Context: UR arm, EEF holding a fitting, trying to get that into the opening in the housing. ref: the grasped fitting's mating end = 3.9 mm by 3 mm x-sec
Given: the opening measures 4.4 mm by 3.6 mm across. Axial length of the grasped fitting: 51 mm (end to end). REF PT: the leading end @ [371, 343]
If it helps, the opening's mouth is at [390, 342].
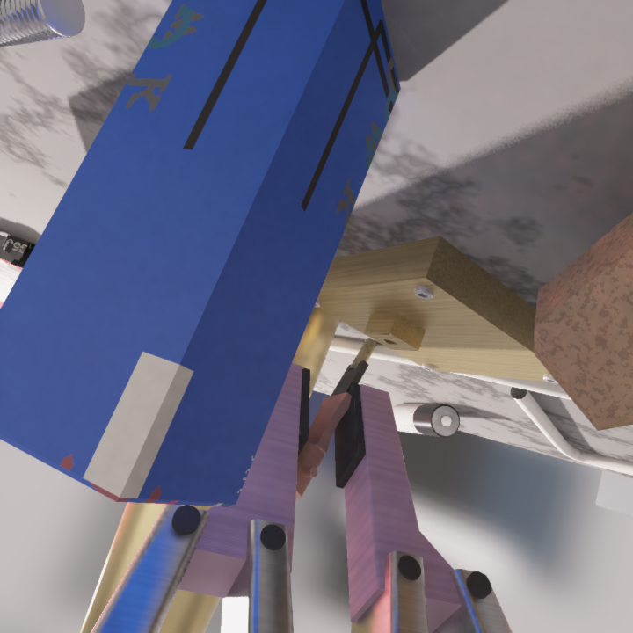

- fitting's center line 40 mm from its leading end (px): [307, 453]
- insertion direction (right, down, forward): [0.35, -0.91, 0.23]
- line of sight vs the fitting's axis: 53.0 degrees
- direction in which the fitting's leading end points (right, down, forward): [0.46, -0.67, 0.59]
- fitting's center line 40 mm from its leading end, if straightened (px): [324, 474]
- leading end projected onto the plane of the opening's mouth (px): [374, 333]

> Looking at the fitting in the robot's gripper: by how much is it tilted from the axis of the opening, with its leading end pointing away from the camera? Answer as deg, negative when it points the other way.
+24.3

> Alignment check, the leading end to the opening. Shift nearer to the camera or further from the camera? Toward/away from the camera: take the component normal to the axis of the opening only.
further

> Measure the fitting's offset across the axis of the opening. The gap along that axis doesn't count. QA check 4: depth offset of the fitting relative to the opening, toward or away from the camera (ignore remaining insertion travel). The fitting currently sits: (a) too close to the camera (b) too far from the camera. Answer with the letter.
a

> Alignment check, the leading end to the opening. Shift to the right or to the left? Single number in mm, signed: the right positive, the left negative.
+5.3

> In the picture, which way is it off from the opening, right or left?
left

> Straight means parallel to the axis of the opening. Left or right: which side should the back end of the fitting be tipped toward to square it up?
Right

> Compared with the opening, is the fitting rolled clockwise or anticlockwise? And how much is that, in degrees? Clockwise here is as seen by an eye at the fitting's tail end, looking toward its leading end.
Hard to tell from this view: probably between 15.0 degrees clockwise and 21.0 degrees anticlockwise. A closer look or another angle would help.
